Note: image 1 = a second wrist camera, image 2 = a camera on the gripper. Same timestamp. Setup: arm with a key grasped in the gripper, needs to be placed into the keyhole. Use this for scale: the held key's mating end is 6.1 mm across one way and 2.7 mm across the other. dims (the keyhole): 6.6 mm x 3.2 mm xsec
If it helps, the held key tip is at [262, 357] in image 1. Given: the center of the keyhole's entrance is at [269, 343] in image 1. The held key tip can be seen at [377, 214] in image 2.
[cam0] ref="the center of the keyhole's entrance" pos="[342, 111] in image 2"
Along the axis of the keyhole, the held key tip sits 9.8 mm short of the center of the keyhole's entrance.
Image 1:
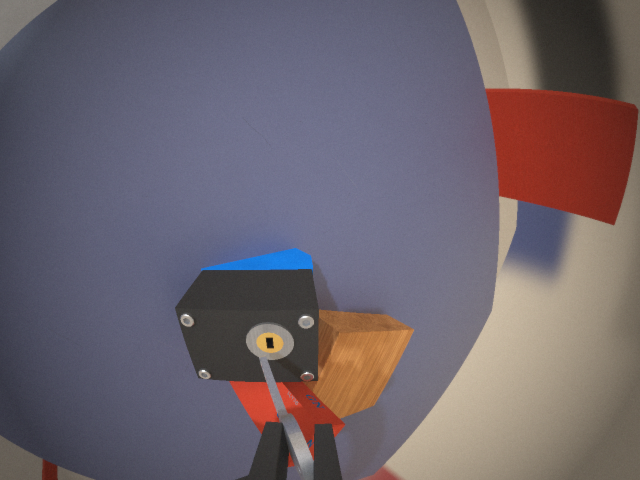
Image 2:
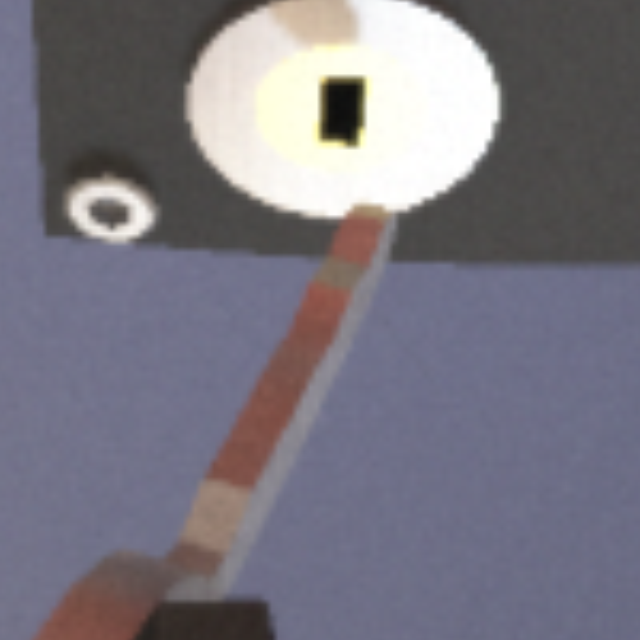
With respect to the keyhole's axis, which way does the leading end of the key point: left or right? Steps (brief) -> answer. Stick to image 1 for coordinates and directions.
Leading end at [262, 357]
50 mm back along its center line: [303, 464]
If it were straight, that would be at [252, 469]
The difference has a component of 51.6 px right
At about 3.58 px/mm, that's 51.6 / 3.58 = 14.4 mm
Its tail end leans asin(14.4 / 50) = 17° that way, so its leading end points left
=> left

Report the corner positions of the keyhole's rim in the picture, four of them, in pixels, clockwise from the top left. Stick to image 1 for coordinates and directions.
[265, 337], [272, 337], [274, 348], [267, 348]

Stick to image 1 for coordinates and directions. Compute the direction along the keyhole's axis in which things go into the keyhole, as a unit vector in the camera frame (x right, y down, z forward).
[-0.10, -0.30, 0.95]

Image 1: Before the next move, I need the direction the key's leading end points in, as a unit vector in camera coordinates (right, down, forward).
[-0.39, -0.30, 0.87]

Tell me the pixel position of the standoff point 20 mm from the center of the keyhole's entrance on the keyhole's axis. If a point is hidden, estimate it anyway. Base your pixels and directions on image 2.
[332, 322]

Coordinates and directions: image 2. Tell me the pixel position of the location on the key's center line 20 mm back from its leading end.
[268, 434]

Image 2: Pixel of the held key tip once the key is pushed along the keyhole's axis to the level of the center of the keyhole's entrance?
[378, 117]

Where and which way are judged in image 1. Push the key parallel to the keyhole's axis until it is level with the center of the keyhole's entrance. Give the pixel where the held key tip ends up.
[264, 342]
